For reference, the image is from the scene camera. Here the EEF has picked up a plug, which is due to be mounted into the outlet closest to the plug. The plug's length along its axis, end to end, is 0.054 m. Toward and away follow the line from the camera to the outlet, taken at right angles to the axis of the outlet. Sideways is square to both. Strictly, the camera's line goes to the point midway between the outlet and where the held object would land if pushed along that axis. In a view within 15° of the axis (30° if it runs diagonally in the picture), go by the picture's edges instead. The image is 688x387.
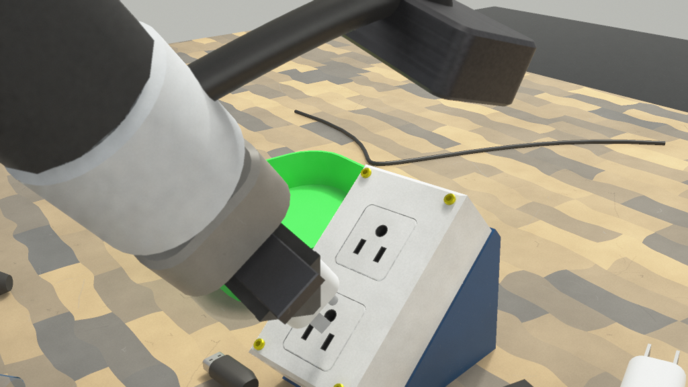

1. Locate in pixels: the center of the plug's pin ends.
(324, 310)
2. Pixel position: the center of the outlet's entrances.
(323, 327)
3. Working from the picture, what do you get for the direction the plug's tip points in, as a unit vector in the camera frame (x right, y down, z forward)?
[0.39, 0.49, 0.78]
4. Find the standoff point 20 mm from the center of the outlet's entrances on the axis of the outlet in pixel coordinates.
(301, 308)
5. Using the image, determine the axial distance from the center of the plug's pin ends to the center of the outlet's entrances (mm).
8.6 mm
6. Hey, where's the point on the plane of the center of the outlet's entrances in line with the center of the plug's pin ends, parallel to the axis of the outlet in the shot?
(334, 318)
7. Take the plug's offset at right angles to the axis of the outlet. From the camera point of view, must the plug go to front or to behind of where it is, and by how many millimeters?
To behind, 1.7 mm
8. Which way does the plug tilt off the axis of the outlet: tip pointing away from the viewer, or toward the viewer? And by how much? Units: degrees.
Away, 6 degrees
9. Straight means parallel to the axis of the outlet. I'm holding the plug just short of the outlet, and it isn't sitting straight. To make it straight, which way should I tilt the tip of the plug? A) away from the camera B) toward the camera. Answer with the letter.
B
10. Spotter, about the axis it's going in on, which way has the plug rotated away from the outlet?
Clockwise
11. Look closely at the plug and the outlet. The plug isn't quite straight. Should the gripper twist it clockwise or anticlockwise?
anticlockwise
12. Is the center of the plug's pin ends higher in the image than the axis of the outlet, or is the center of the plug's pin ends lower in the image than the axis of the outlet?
Higher
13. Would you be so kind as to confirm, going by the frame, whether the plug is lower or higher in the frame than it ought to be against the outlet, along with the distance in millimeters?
Higher, 5.9 mm
